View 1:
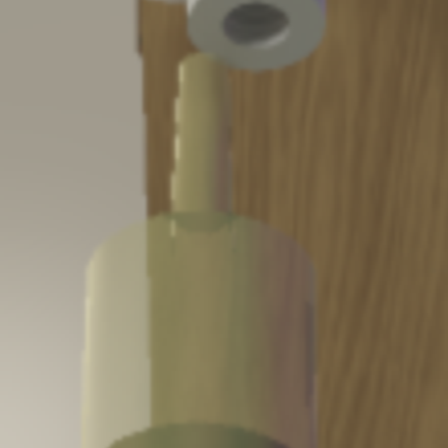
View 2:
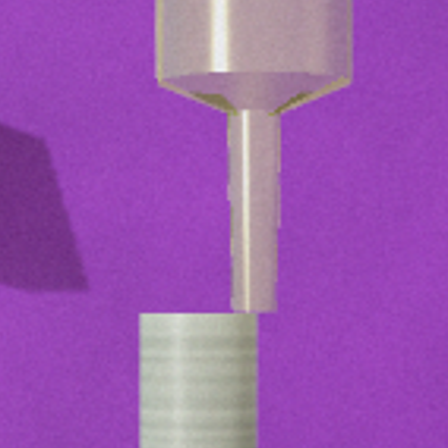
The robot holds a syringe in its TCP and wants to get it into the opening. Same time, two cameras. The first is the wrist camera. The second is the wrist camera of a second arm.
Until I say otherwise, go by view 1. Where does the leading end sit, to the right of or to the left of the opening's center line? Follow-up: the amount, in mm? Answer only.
4.6 mm left

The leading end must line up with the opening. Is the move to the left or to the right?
right

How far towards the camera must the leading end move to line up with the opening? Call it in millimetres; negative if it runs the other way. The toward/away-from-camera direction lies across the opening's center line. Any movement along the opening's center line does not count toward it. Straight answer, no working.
5.7

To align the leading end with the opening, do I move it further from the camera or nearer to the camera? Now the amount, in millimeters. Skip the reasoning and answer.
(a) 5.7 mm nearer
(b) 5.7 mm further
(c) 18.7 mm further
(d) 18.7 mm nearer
a

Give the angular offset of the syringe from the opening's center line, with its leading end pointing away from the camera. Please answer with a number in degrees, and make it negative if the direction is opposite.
0
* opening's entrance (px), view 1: (256, 25)
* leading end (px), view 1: (204, 68)
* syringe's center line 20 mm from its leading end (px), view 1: (201, 249)
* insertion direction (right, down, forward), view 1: [0.01, -0.90, 0.45]
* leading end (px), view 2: (254, 311)
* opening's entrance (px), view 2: (198, 313)
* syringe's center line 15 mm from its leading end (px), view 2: (254, 164)
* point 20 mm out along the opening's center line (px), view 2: (198, 121)
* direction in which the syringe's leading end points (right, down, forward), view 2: [0.00, 0.99, 0.10]
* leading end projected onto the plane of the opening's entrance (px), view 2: (254, 312)
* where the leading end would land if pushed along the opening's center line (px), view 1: (204, 66)

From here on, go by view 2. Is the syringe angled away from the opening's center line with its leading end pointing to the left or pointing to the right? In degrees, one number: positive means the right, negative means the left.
0
